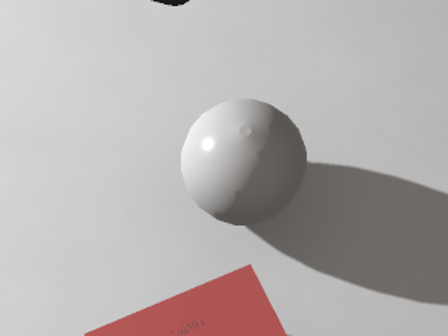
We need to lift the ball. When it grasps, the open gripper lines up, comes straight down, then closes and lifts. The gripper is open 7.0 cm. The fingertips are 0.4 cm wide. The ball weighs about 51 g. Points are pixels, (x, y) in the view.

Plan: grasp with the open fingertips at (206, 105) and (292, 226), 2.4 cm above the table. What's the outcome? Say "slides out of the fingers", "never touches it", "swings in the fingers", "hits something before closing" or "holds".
holds
